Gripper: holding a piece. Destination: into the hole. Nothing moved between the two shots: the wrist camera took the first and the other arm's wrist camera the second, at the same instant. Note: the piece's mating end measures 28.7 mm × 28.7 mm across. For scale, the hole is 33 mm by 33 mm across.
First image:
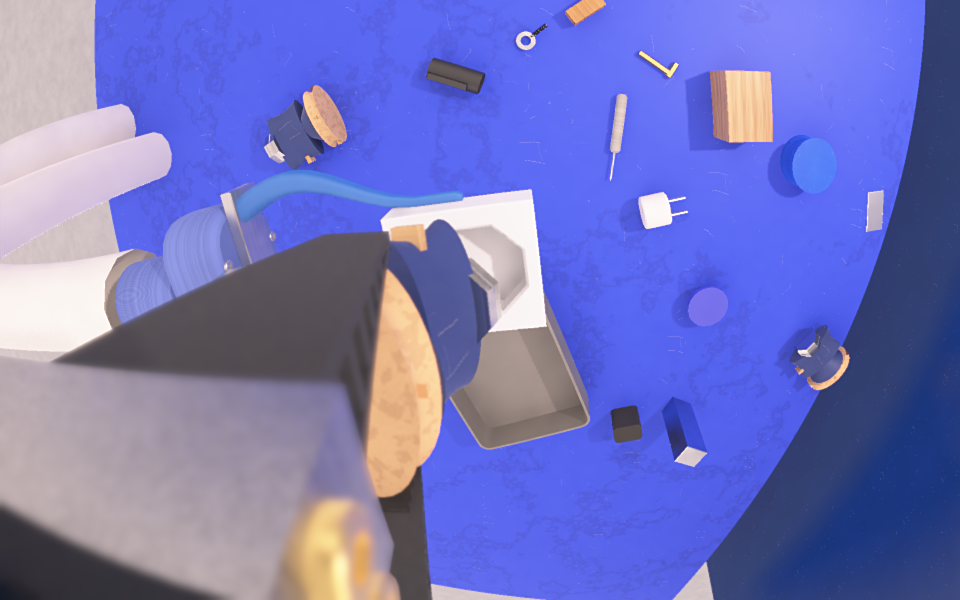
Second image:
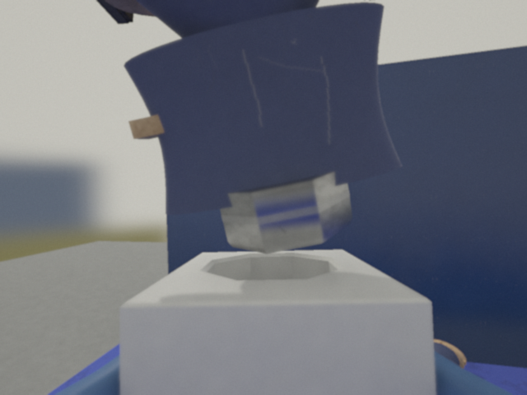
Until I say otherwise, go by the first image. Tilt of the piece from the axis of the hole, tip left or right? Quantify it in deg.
16° right
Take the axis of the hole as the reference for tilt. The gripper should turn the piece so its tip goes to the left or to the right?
So the tip goes to the left.
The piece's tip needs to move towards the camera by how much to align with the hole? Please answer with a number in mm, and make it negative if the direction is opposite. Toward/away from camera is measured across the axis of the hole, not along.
6.3
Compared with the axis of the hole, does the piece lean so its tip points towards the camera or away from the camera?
away
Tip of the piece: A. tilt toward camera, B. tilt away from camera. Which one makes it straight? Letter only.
A
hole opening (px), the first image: [478, 273]
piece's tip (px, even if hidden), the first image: [461, 298]
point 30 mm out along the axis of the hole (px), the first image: [469, 313]
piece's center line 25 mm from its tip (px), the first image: [430, 323]
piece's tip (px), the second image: [288, 228]
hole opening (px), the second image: [271, 263]
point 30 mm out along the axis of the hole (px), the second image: [268, 151]
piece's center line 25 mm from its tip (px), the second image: [268, 126]
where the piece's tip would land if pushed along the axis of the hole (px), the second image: [289, 267]
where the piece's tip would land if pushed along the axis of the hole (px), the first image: [464, 286]
